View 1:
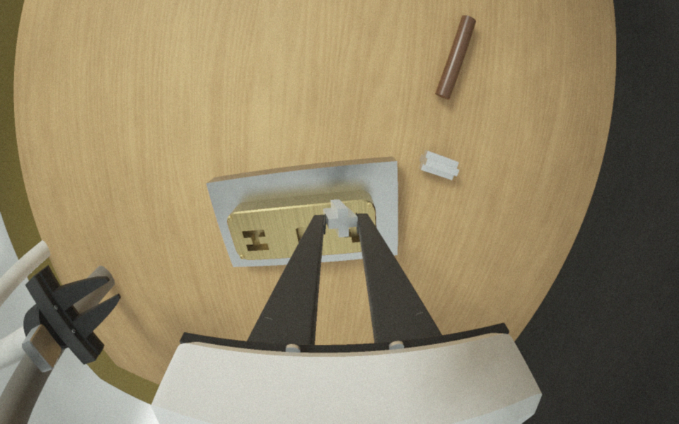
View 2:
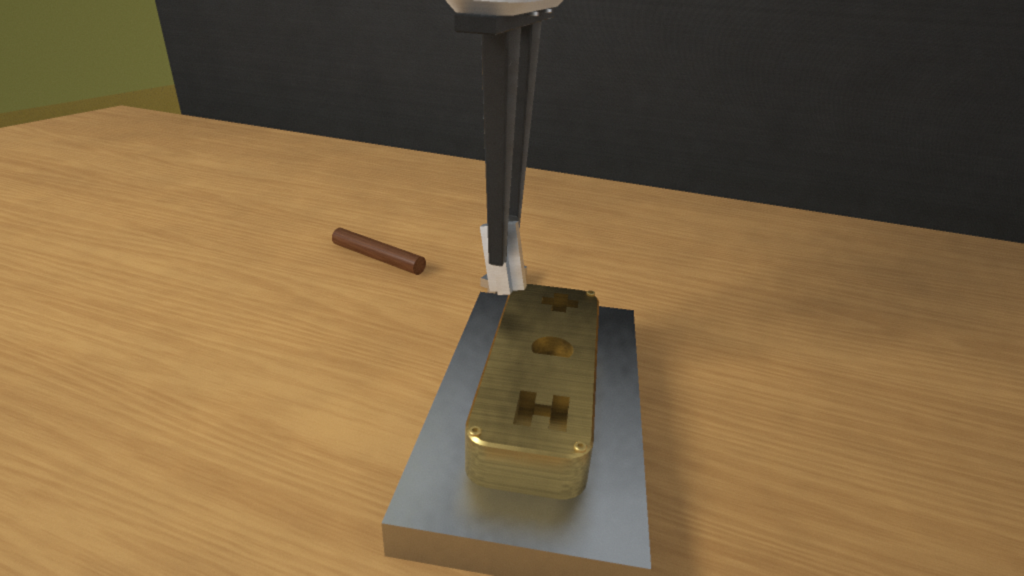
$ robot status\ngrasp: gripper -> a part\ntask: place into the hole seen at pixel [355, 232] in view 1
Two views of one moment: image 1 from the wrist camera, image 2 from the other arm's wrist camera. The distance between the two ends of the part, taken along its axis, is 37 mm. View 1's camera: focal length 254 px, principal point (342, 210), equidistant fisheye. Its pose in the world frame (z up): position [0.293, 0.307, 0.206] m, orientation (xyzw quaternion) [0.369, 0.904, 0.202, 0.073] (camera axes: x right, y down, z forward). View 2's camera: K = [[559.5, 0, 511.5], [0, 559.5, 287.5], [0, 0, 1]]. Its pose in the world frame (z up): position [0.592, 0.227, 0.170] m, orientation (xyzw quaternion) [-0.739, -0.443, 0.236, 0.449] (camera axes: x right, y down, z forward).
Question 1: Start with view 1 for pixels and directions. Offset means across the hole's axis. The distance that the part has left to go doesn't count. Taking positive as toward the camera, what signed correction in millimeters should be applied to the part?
-29 mm
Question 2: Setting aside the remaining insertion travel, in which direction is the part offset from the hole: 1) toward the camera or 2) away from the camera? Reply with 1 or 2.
1
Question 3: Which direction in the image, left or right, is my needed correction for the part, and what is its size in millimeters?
Right, 16 mm
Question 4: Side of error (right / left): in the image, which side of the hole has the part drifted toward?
Left
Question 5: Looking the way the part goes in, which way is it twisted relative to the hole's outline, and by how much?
Clockwise, 4°
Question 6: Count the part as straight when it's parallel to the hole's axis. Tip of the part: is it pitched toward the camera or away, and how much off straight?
Away, 12°
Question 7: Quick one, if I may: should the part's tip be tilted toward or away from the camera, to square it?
Toward
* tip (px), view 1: (335, 211)
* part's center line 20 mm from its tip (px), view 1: (339, 217)
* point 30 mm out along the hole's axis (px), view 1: (358, 250)
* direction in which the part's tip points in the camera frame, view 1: [-0.16, -0.20, 0.97]
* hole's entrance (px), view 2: (559, 302)
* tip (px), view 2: (508, 288)
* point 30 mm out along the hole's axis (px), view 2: (564, 256)
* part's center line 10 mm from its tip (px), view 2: (505, 271)
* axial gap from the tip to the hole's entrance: 14 mm
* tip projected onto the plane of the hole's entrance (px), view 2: (507, 309)
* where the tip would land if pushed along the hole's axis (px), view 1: (335, 205)
